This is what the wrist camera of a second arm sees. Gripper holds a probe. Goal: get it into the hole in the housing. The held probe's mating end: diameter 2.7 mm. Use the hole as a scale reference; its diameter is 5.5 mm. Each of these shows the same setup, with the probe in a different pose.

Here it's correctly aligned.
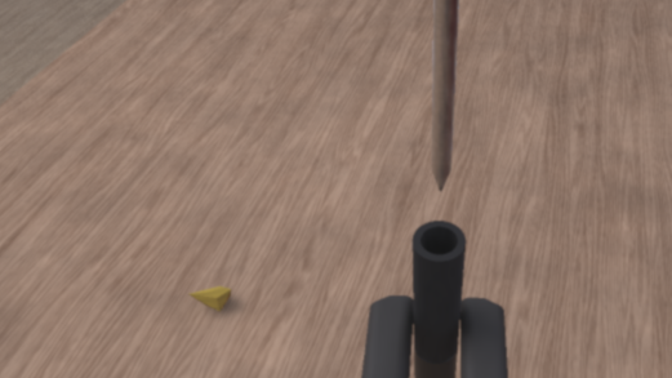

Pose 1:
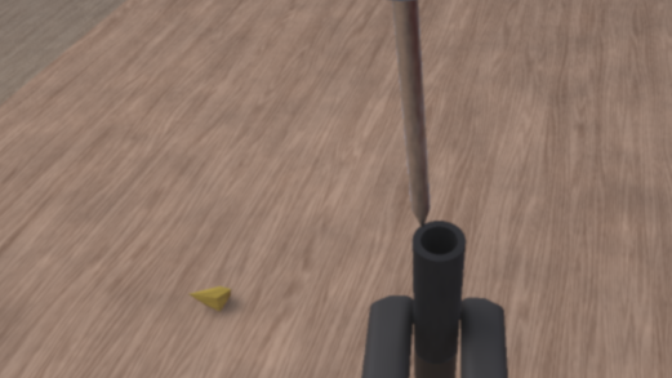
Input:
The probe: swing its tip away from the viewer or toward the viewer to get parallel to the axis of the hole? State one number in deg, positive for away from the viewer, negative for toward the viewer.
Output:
-3
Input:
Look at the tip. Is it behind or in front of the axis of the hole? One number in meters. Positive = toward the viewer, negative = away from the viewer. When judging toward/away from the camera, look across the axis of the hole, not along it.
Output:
0.0009
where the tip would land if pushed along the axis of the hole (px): (422, 245)

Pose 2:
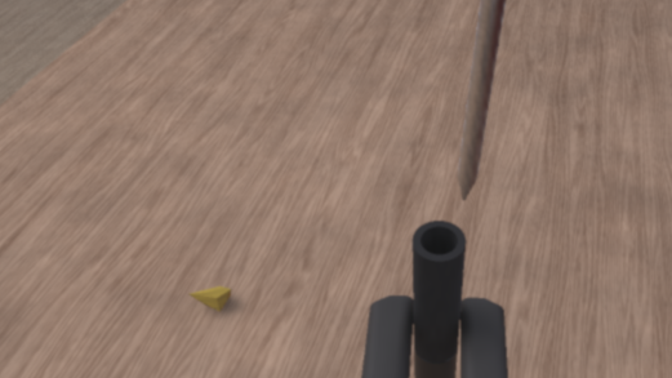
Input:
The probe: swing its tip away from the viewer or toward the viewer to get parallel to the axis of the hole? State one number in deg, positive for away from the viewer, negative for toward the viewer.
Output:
4
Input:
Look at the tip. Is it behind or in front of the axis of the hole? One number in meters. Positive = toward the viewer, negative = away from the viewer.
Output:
0.0016
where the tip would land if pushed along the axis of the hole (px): (460, 249)
